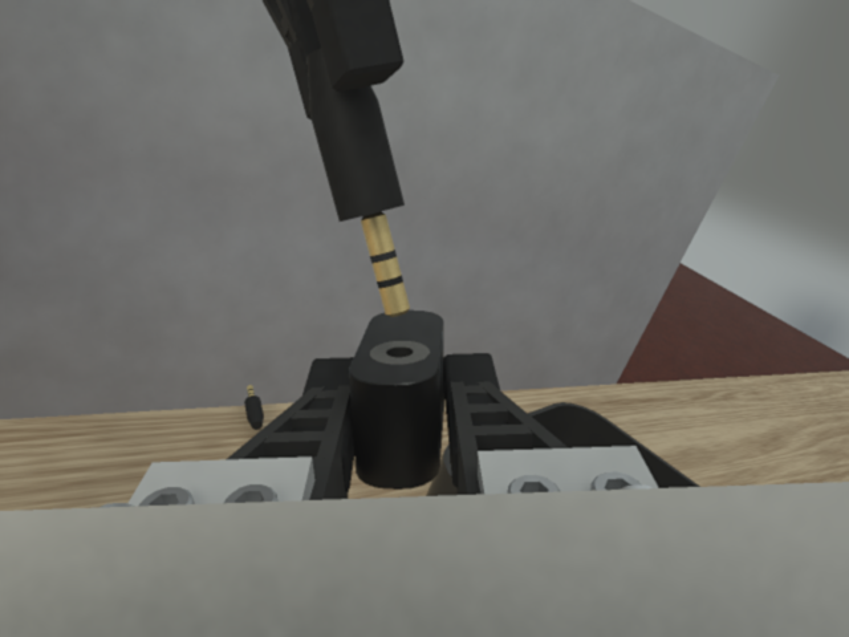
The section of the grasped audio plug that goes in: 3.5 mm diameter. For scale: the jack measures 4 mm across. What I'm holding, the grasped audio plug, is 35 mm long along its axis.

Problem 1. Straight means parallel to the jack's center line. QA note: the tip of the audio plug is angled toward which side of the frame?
Right
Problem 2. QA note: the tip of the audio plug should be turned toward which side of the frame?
Left
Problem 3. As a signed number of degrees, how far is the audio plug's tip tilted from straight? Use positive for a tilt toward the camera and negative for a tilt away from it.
+9°
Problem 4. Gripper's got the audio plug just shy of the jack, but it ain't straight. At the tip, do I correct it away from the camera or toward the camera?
Away
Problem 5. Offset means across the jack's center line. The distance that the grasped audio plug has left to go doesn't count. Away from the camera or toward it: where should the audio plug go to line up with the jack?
Away from it
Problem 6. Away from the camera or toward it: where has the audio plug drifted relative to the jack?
Toward it
